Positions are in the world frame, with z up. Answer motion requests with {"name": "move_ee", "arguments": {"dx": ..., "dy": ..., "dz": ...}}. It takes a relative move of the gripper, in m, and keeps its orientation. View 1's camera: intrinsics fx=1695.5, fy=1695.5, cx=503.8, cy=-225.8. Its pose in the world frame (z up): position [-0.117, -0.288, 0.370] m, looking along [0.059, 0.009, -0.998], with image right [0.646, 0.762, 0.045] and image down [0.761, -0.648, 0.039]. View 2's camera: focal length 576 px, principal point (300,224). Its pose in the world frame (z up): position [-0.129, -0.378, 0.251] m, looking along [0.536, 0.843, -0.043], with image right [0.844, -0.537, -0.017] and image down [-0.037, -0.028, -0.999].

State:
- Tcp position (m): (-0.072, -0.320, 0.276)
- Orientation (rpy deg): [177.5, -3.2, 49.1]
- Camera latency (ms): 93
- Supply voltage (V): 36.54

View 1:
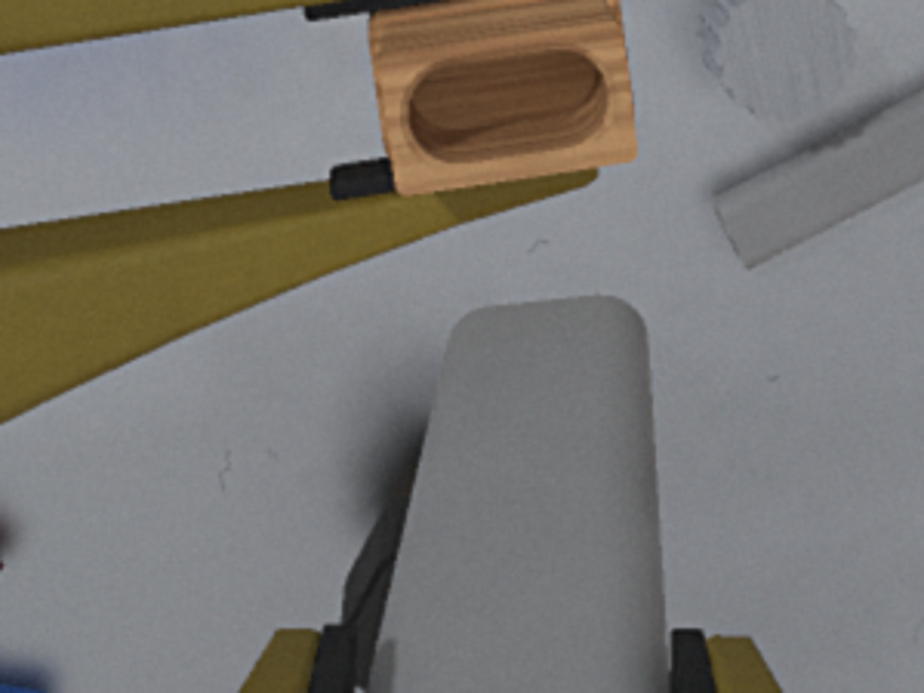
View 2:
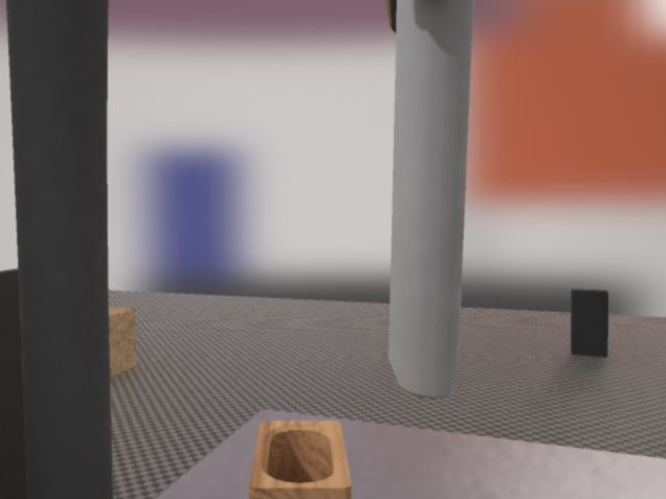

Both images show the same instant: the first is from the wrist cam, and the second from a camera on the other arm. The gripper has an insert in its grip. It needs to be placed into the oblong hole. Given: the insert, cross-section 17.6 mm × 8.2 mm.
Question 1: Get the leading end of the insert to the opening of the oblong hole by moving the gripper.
{"name": "move_ee", "arguments": {"dx": -0.016, "dy": 0.010, "dz": -0.011}}
